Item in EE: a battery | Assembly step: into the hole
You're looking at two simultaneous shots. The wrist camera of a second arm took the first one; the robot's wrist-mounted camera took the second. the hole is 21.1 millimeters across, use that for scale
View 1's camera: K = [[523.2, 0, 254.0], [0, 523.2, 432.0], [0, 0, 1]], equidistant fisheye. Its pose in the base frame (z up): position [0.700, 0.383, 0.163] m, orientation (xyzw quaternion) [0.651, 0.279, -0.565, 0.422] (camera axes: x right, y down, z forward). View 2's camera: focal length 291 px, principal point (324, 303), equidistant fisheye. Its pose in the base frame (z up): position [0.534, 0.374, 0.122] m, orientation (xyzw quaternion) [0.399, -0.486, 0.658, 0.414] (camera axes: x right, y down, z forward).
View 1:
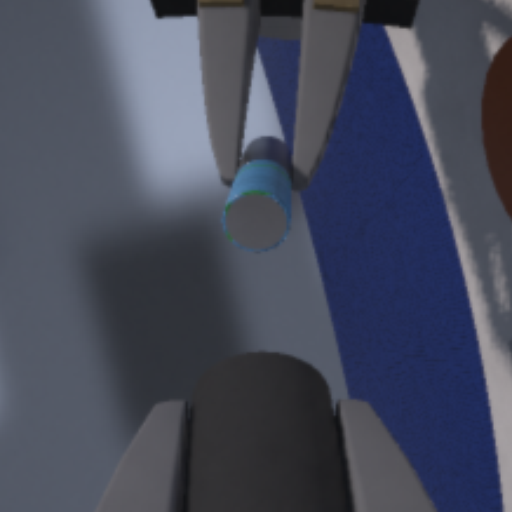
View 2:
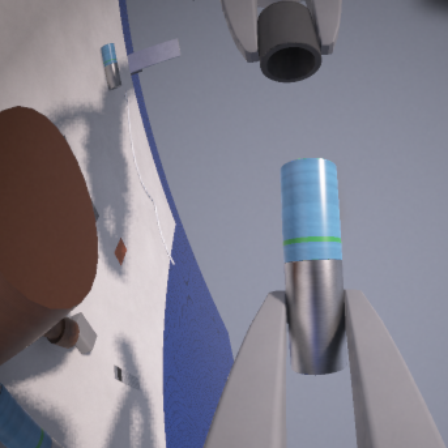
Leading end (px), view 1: (256, 222)
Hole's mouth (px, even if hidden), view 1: (261, 402)
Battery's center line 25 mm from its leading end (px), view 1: (261, 192)
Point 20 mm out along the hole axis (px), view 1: (259, 335)
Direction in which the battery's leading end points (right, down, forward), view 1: [-0.07, 0.71, -0.70]
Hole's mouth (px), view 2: (291, 63)
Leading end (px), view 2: (308, 167)
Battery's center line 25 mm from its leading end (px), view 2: (311, 242)
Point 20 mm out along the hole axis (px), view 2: (295, 95)
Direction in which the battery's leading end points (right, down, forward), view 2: [-0.05, -0.99, -0.09]
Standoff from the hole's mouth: 58.7 mm
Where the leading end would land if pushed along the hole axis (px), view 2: (290, 52)
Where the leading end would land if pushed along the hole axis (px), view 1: (262, 374)

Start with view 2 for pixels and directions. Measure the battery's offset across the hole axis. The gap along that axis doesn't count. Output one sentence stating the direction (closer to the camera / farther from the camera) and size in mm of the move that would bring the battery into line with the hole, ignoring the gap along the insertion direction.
Move it 7.4 mm farther from the camera.

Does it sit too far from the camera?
No.

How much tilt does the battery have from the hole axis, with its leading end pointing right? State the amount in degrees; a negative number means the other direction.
+5

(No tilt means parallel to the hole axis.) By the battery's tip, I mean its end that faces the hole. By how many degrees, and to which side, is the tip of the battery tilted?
5° to the right

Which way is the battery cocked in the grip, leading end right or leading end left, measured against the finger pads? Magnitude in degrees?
2° left

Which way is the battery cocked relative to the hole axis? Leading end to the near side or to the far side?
Near side

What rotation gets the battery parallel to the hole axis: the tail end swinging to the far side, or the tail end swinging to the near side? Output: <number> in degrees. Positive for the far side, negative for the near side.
-4
